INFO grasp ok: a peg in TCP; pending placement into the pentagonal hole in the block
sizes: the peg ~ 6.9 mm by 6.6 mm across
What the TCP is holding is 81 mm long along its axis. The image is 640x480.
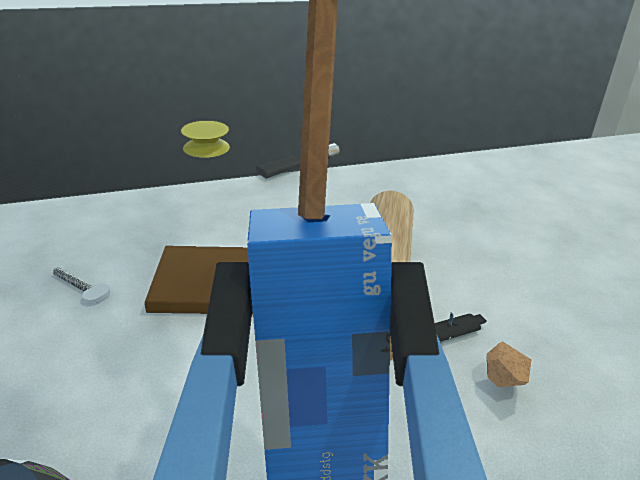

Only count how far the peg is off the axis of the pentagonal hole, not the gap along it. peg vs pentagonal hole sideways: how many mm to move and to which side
1.2 mm, right
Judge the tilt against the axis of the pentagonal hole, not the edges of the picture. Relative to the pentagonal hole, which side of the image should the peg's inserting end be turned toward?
Right
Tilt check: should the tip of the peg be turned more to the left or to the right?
right
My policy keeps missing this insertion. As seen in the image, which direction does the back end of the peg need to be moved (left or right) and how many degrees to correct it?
Left, 5 degrees
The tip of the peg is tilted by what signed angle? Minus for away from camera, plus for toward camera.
+9°
